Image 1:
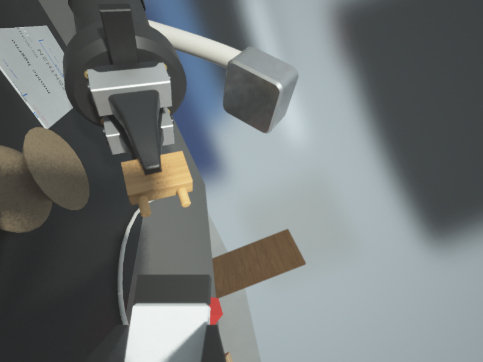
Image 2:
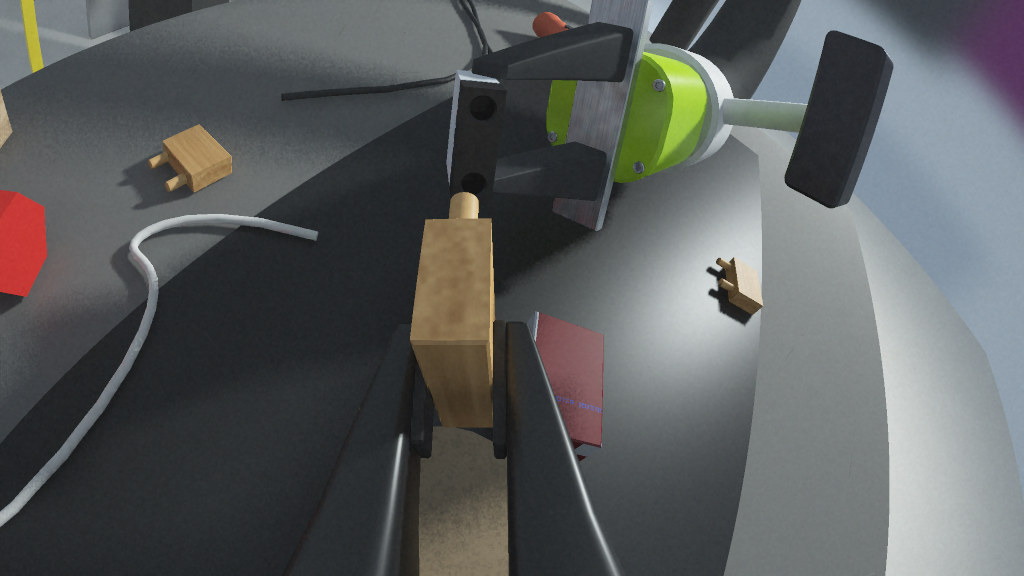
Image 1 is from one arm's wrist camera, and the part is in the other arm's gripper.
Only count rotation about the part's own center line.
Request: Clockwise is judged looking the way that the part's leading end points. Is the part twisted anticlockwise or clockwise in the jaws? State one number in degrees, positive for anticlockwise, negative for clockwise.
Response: 0
